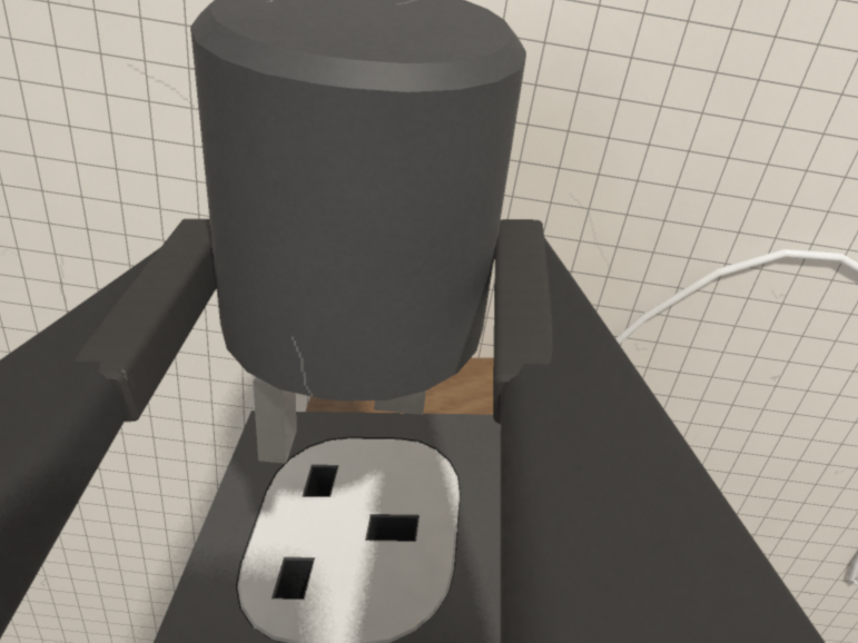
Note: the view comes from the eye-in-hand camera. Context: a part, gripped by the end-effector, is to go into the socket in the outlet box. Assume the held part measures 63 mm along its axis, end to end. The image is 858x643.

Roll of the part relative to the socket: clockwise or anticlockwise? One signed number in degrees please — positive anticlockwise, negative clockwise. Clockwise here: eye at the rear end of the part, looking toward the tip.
1
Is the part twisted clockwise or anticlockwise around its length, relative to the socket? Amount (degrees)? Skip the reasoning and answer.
Anticlockwise, 1 degree
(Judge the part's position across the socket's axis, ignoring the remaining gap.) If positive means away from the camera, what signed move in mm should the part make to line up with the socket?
+5.4 mm
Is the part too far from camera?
No
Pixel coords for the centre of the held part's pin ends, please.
(354, 401)
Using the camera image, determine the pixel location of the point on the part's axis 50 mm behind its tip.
(363, 117)
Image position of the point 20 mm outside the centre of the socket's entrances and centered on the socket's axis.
(343, 459)
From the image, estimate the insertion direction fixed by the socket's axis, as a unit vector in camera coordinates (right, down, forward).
[0.00, 0.84, 0.54]
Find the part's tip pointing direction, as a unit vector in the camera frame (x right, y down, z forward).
[-0.13, 0.84, 0.53]
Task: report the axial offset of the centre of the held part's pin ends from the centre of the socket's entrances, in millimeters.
39.1 mm
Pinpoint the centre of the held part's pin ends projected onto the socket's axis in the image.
(330, 383)
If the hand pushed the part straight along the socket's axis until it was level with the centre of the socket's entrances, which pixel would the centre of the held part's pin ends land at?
(376, 545)
